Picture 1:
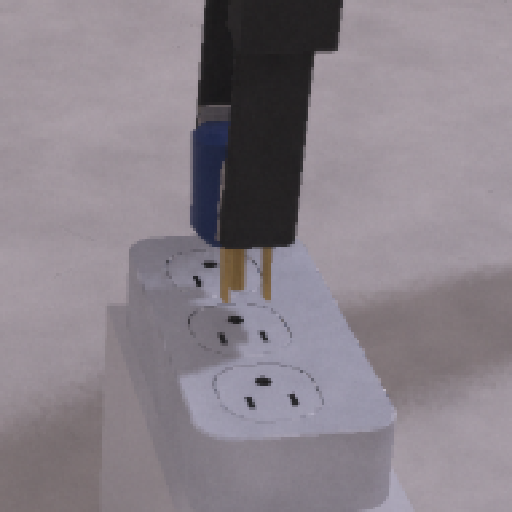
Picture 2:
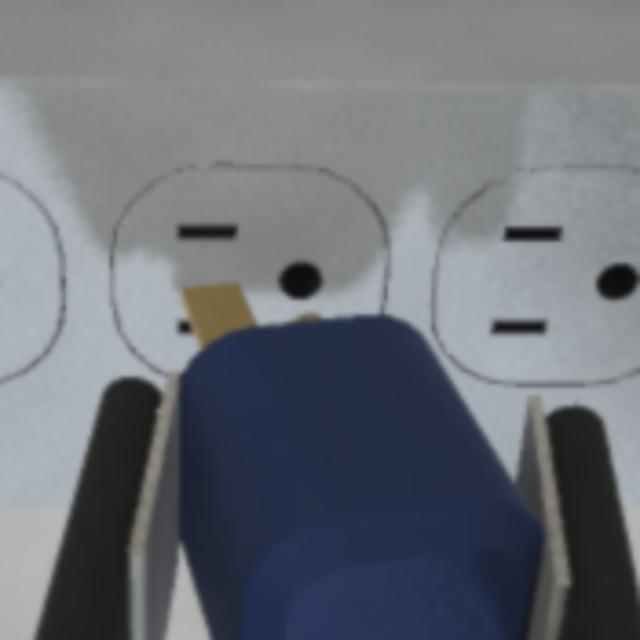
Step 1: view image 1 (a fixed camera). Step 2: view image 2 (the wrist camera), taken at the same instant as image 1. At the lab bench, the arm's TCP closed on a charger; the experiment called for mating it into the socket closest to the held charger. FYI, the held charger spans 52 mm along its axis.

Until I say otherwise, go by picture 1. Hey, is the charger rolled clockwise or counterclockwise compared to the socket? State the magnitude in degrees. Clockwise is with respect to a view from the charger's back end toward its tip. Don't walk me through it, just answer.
0.0 deg
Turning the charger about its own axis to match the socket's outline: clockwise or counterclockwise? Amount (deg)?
0.0 deg
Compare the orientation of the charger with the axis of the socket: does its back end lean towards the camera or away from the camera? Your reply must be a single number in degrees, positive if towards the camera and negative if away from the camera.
-10.9
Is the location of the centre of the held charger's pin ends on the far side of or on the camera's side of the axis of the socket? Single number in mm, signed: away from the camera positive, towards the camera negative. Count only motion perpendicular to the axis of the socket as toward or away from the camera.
-0.2
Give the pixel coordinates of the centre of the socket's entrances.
(239, 329)
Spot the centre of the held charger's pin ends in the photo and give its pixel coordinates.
(241, 294)
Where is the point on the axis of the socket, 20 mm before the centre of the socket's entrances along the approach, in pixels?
(243, 270)
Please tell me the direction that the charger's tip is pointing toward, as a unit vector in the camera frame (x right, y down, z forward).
[-0.02, 0.98, 0.22]
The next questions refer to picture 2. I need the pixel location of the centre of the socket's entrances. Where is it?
(250, 280)
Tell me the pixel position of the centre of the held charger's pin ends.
(253, 334)
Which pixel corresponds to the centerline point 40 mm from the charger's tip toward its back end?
(360, 573)
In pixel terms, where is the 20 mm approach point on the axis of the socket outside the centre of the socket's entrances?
(258, 376)
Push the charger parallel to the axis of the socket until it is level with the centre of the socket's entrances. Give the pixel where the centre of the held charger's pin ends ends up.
(249, 279)
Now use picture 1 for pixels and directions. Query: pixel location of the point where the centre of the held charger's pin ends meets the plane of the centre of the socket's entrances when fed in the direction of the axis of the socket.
(239, 329)
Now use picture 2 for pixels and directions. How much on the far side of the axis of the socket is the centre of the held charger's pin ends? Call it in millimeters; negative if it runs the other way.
-0.2
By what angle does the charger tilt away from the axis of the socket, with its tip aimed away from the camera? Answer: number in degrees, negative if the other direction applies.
-1.6
